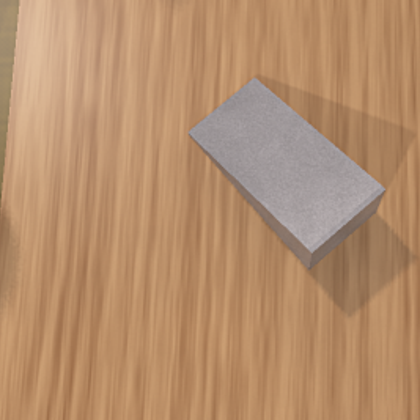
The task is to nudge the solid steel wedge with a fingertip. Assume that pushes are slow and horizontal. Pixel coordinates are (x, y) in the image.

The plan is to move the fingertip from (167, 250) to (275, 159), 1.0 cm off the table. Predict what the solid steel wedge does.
It slides, and turns clockwise by about 25° (seen from above).
